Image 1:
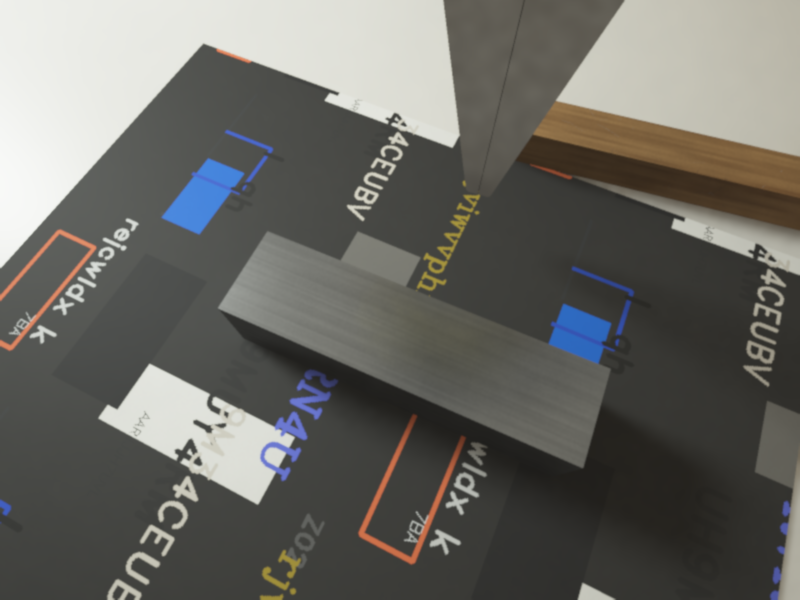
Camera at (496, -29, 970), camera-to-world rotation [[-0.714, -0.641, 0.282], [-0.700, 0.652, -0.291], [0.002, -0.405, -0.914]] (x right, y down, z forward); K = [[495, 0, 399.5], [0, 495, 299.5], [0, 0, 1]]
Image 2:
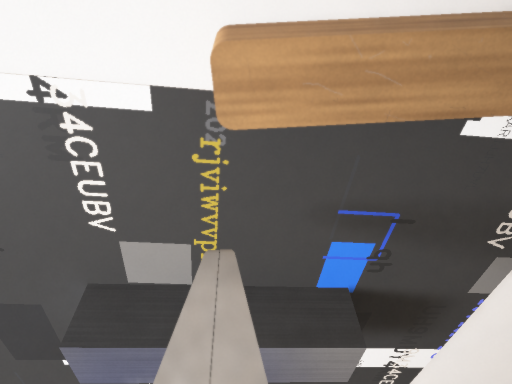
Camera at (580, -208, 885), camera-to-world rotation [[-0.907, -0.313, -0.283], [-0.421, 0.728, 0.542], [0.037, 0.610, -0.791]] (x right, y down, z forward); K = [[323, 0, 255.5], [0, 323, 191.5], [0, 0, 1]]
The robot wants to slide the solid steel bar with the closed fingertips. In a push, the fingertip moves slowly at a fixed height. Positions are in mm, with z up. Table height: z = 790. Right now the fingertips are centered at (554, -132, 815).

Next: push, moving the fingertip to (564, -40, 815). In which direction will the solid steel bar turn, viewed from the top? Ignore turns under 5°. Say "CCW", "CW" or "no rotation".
CCW

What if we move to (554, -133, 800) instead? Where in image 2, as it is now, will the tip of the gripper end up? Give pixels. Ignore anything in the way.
(223, 220)

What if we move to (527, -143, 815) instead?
(310, 254)

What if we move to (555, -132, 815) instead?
(219, 253)
